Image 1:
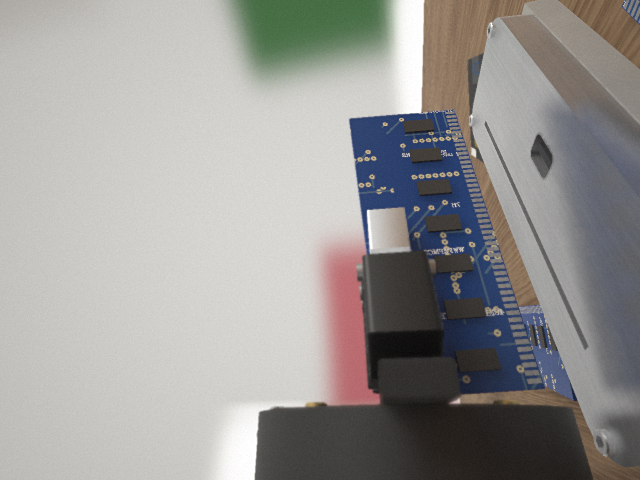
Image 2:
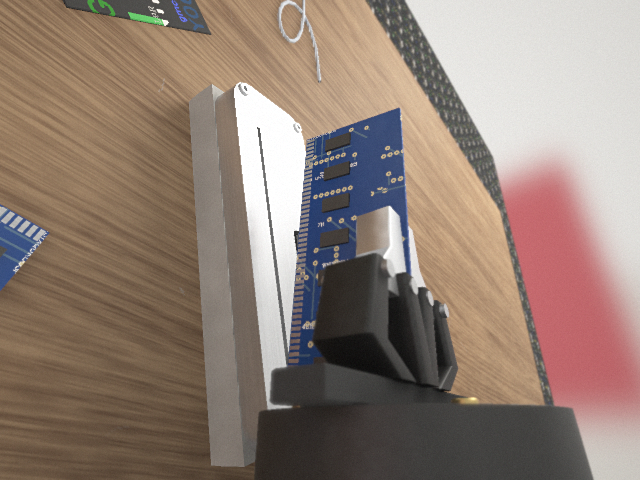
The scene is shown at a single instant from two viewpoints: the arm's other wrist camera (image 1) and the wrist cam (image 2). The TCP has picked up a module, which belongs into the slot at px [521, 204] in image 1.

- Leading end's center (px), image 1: x=490, y=222
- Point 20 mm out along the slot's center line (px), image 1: x=458, y=207
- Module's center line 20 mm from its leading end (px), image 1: x=427, y=227
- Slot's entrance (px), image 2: x=272, y=237
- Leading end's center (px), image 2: x=298, y=247
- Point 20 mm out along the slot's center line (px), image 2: x=315, y=222
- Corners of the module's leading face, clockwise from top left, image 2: x=305, y=144, x=307, y=147, x=288, y=386, x=285, y=386
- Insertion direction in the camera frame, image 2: [-0.83, 0.28, 0.48]
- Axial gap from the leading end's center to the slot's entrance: 12 mm
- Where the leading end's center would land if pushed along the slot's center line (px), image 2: x=273, y=255
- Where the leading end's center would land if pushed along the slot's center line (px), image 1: x=528, y=220
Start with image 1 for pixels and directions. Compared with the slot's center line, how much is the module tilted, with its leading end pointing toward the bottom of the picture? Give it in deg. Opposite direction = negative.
-2.0
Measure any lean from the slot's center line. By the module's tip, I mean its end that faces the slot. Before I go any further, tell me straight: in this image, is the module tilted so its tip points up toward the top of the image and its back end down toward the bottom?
Yes
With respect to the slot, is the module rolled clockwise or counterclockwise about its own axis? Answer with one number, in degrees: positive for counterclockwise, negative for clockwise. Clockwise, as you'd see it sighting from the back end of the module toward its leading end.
-13.8
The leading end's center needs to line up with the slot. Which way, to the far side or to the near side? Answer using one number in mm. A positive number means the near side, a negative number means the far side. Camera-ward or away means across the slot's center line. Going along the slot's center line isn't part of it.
-5
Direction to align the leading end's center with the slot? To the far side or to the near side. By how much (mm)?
5 mm to the far side
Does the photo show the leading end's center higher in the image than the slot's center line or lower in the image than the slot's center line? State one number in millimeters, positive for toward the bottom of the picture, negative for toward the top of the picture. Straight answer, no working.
5
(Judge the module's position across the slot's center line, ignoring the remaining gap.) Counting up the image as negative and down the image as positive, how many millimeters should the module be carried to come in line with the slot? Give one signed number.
-5 mm
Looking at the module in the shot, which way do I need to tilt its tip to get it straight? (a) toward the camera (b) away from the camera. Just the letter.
a
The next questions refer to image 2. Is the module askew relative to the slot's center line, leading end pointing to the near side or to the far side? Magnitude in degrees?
0.8 degrees to the near side
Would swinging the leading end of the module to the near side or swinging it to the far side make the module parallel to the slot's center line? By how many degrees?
0.8 degrees to the far side
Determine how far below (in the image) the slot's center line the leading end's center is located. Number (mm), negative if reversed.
7
